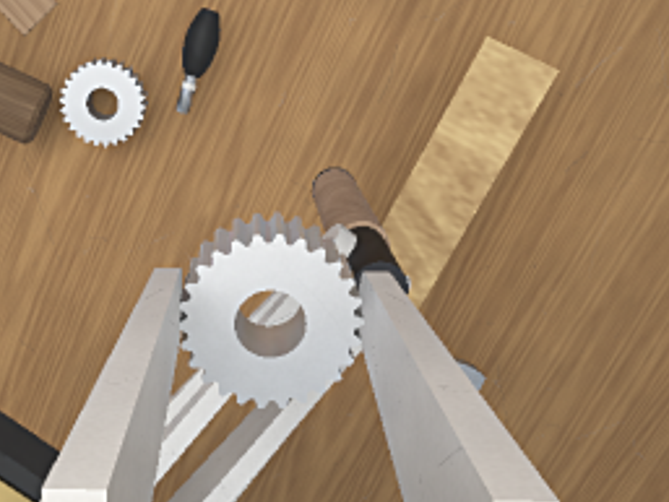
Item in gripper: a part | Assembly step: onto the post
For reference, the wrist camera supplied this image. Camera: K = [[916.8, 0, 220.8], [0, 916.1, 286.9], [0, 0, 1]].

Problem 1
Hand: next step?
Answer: Move the part 22.5 mm right and 9.2 mm away from the camera. Then slide it straight on.
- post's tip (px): (379, 289)
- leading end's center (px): (268, 295)
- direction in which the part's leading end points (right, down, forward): [0.03, -0.32, 0.95]
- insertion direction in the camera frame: [0.03, -0.30, 0.95]
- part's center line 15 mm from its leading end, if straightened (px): (270, 319)
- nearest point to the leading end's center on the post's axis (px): (388, 308)
